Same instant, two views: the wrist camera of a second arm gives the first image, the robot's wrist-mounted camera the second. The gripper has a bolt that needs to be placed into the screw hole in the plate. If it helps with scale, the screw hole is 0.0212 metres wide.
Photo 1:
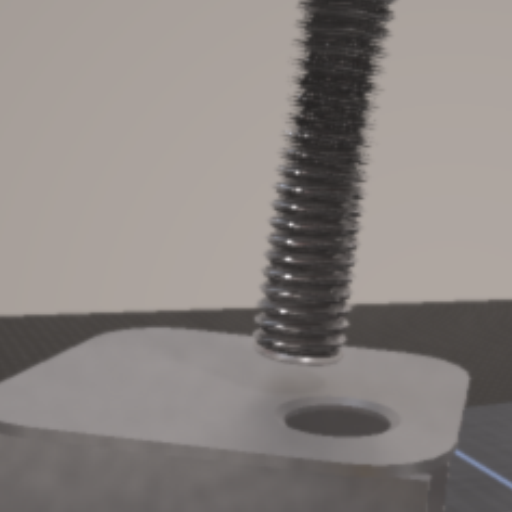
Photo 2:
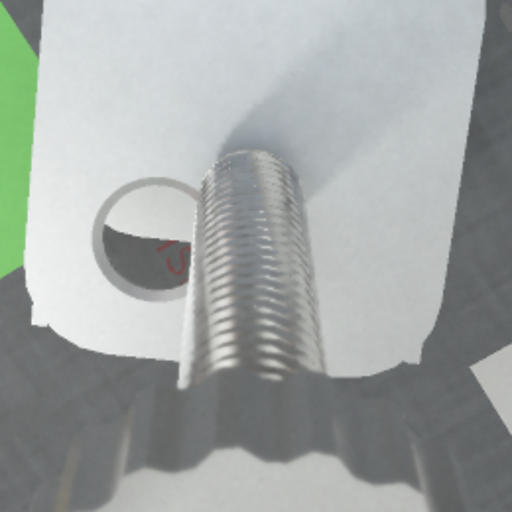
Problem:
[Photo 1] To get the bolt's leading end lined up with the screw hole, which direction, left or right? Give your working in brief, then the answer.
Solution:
Tip at (297, 353), screw hole at (338, 415)
Gap along the axis ≈ 7.3 mm
Pushed straight in, it lands at (295, 385)
Its miss has a component of 43.9 px left
Scale that way ≈ 4.85 px/mm
Offset = 43.9 / 4.85 = 9.1 mm
Final answer: Right

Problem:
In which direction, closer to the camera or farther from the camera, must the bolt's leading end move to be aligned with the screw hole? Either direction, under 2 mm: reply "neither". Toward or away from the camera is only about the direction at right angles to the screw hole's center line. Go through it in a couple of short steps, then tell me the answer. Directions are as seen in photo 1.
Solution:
Photo 1: tip at (297, 353), screw hole at (338, 415)
Photo 2: tip at (251, 197), screw hole at (157, 240)
Let g be the gap along the axis, d the offset away from photo 1's camera, and s the offset to the right in photo 1
s ≈ -9.0 mm
In photo 1 it looks 12.8 mm out along the axis: 0.95 g + 0.31 d + 0.01 s = 12.8
In photo 2 it looks 15.3 mm across the axis (right is positive): 0.95 d + 0.3 s = 15.3
Solving: g = 7.4 mm, d = 18.9 mm
Final answer: Closer

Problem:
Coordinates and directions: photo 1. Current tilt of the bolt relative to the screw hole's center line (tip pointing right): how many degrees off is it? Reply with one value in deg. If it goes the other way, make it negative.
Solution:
-5

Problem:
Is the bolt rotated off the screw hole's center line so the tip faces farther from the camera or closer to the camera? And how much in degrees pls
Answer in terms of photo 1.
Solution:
Farther, 1°
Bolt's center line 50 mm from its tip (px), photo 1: (331, 115)
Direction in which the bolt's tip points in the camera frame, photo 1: [-0.18, 0.95, 0.26]
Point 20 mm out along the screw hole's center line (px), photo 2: (149, 276)
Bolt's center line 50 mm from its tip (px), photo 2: (252, 324)
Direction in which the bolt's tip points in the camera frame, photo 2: [0.00, -0.30, 0.95]
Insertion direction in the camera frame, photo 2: [-0.01, -0.21, 0.98]
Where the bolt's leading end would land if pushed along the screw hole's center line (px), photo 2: (250, 186)
